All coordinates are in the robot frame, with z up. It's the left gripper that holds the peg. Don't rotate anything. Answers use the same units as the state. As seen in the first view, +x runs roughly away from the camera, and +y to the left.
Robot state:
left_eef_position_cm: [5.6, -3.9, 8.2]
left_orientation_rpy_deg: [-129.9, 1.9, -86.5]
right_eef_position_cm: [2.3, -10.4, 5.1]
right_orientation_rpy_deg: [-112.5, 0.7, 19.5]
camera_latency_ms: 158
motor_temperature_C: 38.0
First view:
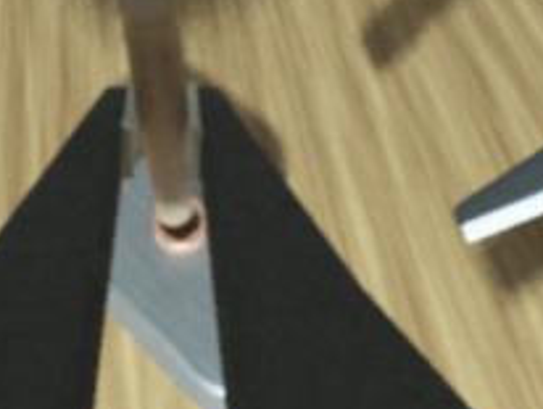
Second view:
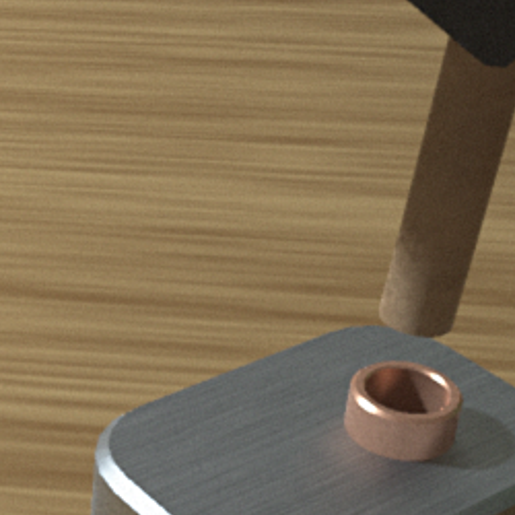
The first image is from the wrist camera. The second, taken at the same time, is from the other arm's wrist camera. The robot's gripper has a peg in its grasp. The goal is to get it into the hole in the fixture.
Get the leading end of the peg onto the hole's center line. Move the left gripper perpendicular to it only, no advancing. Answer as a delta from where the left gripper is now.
[0.1, -0.1, 0.0]

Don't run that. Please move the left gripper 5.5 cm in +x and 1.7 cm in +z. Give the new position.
[11.1, -3.9, 9.9]
